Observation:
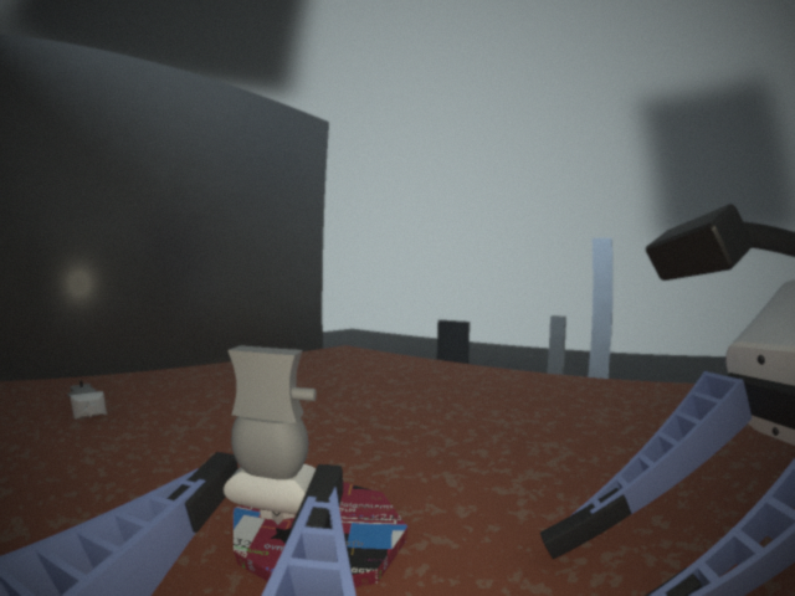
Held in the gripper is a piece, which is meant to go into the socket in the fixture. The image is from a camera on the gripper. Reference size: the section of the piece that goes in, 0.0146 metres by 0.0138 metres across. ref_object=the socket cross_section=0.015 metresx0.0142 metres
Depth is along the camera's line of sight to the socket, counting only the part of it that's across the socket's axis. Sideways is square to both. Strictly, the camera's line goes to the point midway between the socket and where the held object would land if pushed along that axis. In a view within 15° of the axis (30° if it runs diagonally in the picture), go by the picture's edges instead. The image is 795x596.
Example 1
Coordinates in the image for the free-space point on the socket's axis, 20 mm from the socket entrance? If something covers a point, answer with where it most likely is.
(280,503)
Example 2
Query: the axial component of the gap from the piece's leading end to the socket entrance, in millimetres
19.2 mm
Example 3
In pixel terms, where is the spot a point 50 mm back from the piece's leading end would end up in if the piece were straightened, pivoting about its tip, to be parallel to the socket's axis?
(265,412)
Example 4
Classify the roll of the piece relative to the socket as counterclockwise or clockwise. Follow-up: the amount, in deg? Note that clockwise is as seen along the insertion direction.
counterclockwise, 0.2 deg
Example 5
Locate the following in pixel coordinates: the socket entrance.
(285,534)
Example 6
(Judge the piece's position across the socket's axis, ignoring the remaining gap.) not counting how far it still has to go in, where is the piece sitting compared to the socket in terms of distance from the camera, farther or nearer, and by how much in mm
nearer, 8.4 mm
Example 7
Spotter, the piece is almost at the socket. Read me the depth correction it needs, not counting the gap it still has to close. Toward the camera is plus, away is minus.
-8.4 mm
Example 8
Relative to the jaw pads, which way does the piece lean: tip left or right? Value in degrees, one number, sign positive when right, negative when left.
-1.5
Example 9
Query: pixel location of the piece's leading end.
(277,515)
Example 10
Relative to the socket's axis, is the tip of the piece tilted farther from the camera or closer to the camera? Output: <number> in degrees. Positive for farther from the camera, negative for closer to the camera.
-0.1
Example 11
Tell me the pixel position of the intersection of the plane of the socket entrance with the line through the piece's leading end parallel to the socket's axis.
(283,545)
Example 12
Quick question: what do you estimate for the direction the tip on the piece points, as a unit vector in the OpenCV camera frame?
[-0.03, 1.00, -0.01]
